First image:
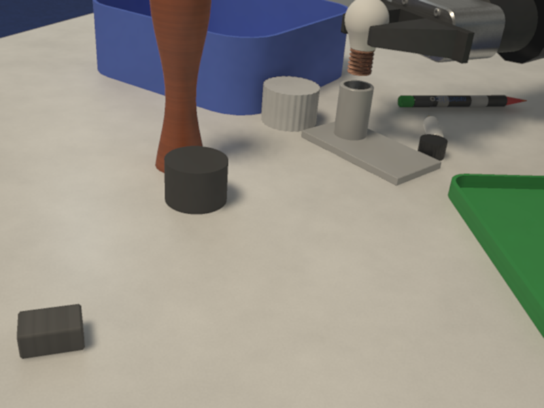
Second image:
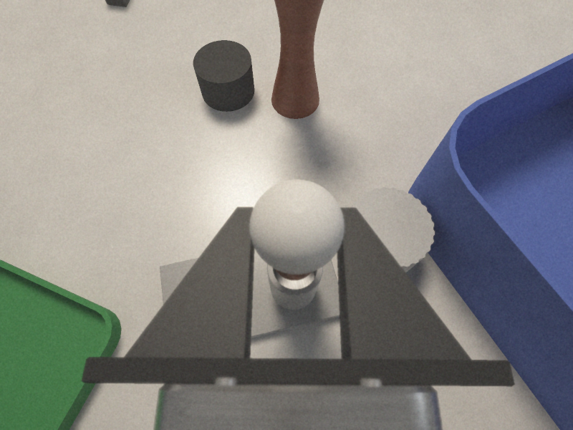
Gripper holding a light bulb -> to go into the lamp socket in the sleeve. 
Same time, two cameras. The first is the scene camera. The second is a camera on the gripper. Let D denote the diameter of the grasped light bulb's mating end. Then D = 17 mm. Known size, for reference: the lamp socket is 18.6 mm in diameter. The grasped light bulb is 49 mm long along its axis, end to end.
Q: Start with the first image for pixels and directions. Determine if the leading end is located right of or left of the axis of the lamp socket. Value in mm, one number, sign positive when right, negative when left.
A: +0.2
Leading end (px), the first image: (359, 72)
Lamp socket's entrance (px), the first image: (357, 85)
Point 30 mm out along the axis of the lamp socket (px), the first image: (363, 41)
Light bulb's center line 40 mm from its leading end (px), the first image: (367, 12)
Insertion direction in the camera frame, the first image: [-0.07, 0.87, 0.49]
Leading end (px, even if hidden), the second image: (294, 260)
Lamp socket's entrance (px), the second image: (295, 266)
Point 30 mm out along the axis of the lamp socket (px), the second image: (297, 242)
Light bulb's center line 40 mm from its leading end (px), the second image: (297, 220)
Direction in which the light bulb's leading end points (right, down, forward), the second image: [0.00, 0.41, 0.91]
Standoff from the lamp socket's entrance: 8.9 mm
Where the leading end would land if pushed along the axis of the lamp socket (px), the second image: (293, 266)
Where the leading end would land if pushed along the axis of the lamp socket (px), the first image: (357, 85)
